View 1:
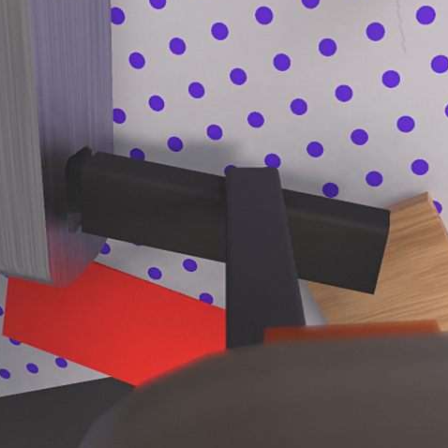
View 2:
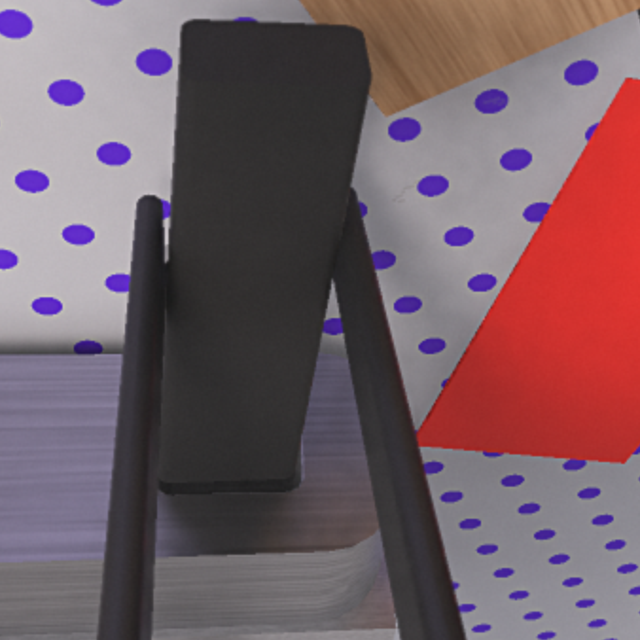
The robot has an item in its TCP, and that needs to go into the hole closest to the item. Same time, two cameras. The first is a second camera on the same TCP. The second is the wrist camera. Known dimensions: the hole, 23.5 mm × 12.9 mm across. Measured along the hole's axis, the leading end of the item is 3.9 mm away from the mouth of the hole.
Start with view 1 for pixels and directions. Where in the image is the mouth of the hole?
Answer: (80, 189)
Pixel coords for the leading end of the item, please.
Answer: (91, 191)
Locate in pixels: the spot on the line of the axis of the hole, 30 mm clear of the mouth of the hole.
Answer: (181, 208)
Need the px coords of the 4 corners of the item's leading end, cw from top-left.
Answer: (80, 166), (100, 148), (100, 214), (81, 235)
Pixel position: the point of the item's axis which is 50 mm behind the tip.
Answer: (264, 228)
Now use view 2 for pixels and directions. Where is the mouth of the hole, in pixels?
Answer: (229, 455)
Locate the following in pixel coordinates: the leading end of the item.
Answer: (226, 448)
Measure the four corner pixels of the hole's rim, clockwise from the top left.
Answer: (158, 421), (299, 418), (302, 490), (154, 494)
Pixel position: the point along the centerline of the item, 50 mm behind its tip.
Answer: (252, 239)
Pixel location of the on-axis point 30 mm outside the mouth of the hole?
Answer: (235, 347)
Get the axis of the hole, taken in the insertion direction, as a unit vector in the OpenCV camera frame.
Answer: [-0.11, 0.75, 0.65]
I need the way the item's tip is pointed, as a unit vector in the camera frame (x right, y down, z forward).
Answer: [-0.15, 0.77, 0.62]
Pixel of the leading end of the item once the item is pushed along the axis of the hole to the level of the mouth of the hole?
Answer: (225, 461)
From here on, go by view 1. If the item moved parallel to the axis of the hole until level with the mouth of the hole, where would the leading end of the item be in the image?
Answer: (78, 189)
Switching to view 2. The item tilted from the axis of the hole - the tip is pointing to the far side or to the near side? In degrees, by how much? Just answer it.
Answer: near side, 2 degrees
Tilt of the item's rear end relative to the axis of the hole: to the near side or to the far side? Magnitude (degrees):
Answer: far side, 2 degrees
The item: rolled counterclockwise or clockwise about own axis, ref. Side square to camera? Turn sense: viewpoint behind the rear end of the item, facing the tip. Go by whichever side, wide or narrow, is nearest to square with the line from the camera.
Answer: counterclockwise
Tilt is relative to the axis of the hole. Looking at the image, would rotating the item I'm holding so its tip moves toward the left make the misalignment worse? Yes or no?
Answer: Yes
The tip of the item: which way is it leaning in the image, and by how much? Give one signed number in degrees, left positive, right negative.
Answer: 2°
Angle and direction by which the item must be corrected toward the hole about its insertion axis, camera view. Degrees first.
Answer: 2° clockwise
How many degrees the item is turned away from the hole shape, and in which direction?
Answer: 2° counterclockwise
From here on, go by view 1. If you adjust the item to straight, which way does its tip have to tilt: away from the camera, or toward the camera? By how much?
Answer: Away from the camera, 3 degrees
